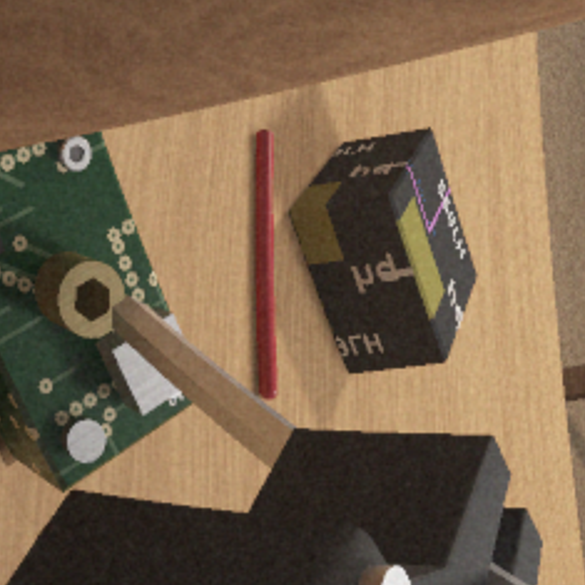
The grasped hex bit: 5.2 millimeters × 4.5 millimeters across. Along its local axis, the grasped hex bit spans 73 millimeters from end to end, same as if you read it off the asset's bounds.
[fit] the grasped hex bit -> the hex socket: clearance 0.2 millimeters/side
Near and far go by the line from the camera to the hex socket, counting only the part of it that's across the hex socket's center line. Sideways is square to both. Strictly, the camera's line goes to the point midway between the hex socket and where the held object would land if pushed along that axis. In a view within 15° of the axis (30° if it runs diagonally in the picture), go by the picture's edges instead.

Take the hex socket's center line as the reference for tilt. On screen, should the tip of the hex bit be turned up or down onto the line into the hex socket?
down

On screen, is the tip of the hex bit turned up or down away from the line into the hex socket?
up

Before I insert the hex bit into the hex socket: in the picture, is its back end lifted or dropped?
Dropped

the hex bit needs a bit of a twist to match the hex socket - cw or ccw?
cw
